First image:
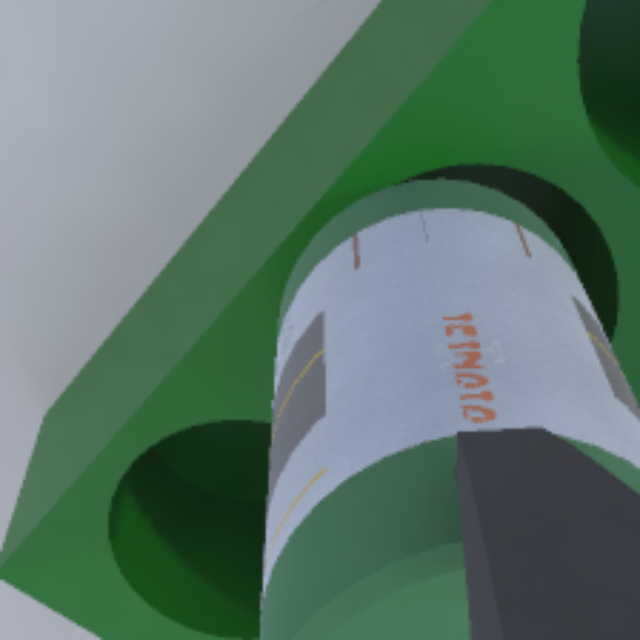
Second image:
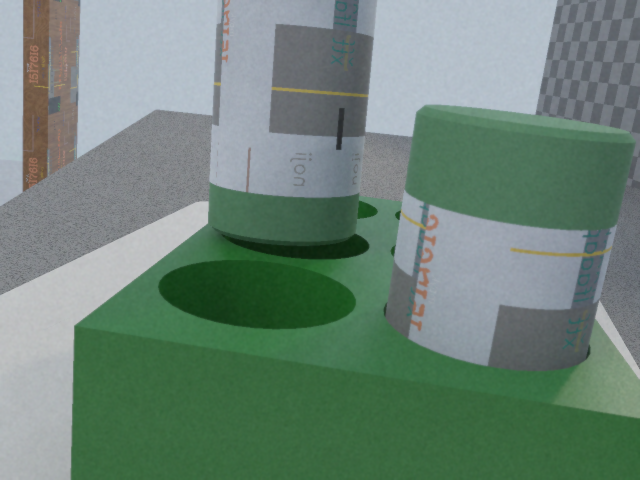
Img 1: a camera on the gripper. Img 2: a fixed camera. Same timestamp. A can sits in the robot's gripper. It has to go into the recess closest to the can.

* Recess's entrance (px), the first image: (463, 322)
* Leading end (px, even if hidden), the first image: (429, 332)
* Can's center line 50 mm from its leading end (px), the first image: (452, 461)
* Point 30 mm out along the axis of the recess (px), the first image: (480, 400)
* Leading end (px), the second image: (282, 229)
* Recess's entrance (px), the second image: (295, 236)
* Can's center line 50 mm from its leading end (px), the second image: (290, 100)
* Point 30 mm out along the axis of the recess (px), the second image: (303, 162)
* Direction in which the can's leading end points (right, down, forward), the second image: [-0.08, 0.97, 0.21]
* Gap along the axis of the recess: 3 mm
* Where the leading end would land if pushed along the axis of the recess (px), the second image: (281, 237)
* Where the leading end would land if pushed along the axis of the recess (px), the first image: (427, 324)

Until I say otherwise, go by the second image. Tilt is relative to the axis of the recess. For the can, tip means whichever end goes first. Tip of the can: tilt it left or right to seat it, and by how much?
Left by 2°

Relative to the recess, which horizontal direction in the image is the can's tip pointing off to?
Right

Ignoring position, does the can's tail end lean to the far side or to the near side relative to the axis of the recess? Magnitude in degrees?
Far side, 3 deg

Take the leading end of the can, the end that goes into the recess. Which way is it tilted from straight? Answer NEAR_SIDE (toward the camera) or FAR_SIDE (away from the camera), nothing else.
NEAR_SIDE

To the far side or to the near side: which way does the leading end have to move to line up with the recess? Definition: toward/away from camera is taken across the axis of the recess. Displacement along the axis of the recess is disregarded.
Far side

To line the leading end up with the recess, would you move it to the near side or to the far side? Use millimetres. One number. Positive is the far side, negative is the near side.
+4

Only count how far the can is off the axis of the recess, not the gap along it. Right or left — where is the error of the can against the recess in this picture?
Left

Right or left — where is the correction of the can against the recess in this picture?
Right
